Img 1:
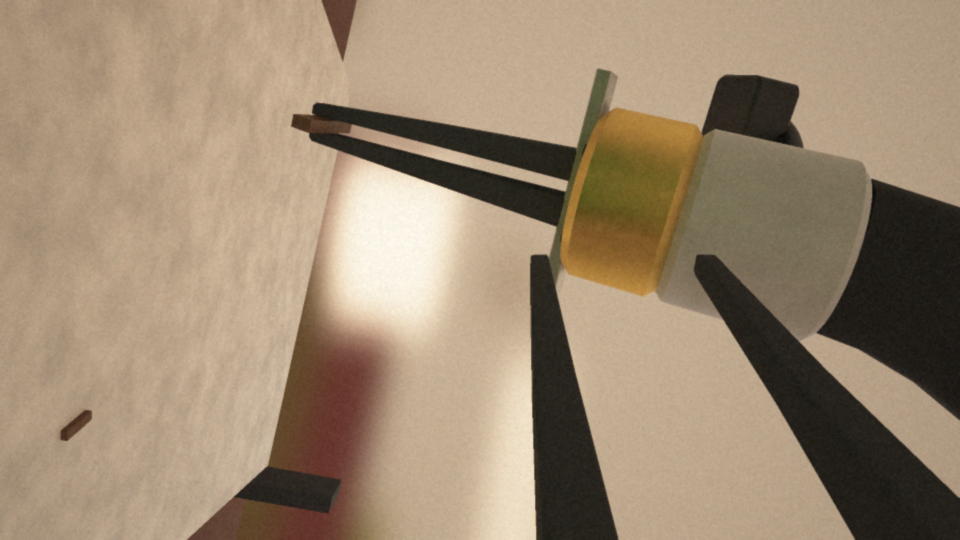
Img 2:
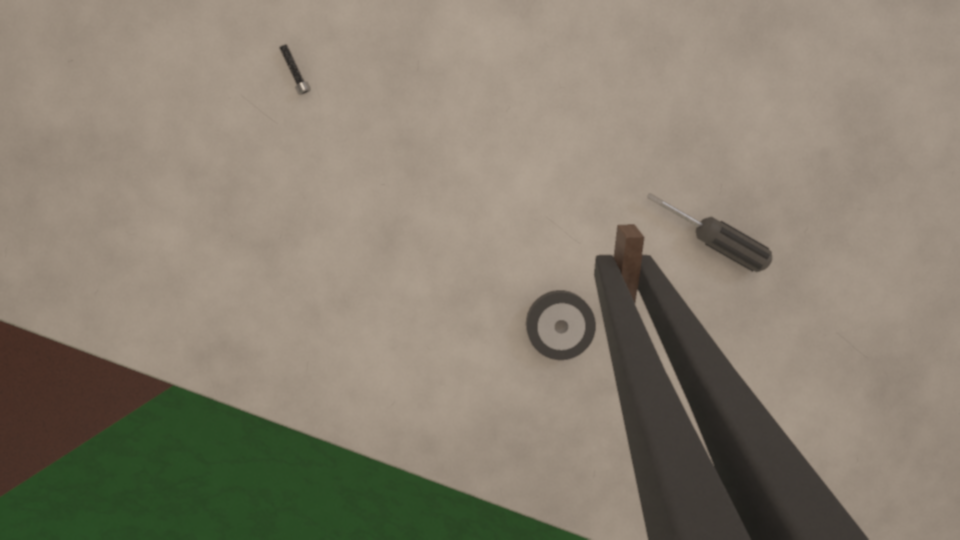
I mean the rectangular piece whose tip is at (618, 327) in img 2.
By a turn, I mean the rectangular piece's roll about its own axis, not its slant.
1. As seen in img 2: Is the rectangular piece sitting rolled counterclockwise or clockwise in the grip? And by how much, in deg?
4.8° counterclockwise

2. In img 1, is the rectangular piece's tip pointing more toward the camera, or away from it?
toward
